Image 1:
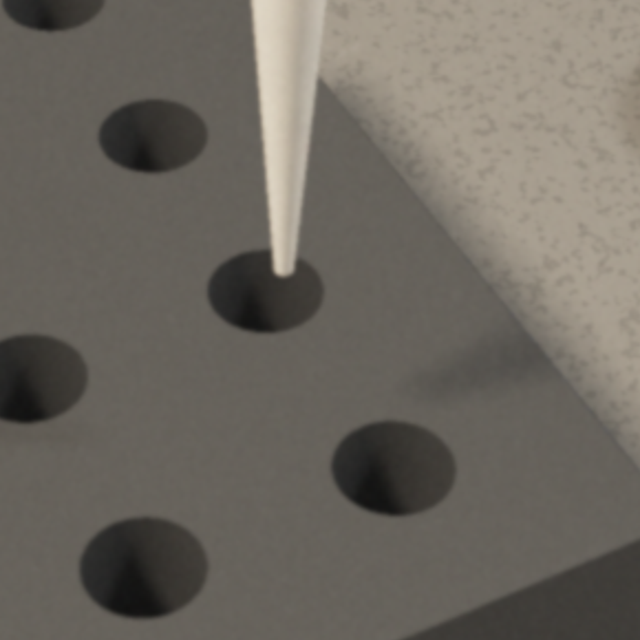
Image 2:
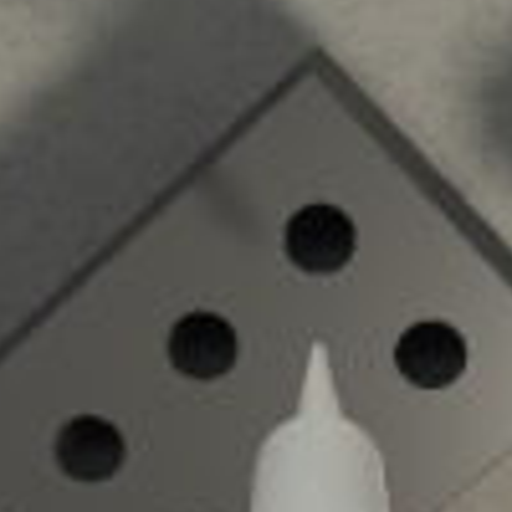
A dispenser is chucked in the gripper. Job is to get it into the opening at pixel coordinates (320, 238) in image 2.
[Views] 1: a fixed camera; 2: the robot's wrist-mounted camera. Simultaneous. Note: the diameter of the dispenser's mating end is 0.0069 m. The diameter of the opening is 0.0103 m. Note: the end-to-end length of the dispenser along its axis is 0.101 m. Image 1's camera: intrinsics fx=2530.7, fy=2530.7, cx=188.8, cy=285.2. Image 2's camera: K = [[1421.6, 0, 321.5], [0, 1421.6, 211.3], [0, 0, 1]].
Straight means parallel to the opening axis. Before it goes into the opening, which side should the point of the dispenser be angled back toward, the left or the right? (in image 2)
It should be angled back toward the right.
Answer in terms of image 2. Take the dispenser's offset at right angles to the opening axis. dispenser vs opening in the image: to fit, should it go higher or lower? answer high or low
high
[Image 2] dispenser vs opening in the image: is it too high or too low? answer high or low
low
